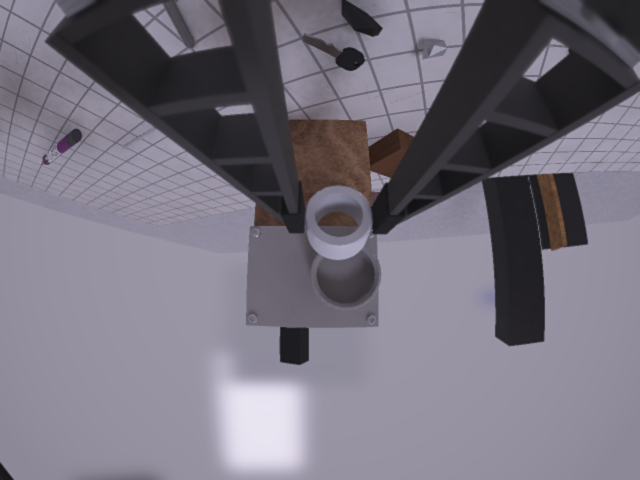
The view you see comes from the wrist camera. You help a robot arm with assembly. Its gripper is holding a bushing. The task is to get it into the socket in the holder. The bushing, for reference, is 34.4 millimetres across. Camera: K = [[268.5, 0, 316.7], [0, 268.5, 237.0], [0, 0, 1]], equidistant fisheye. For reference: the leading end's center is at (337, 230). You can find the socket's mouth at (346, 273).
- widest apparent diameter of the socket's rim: 59 px
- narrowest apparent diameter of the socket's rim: 58 px
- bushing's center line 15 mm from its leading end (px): (338, 219)
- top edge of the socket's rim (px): (345, 244)
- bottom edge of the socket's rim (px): (346, 303)
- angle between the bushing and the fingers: 9°
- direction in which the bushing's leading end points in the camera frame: [0.04, 0.35, 0.93]
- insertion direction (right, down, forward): [0.00, 0.21, 0.98]
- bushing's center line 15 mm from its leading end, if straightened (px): (339, 223)
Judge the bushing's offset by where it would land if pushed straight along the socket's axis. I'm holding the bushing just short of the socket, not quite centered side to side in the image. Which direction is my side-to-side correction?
Rightward.
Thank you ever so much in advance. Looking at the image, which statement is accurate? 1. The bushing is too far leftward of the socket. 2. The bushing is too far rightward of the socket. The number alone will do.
1
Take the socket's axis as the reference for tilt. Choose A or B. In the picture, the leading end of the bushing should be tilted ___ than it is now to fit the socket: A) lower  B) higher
B
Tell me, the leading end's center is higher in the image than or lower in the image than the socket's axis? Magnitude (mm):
23.8 mm higher
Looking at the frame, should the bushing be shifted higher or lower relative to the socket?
Lower
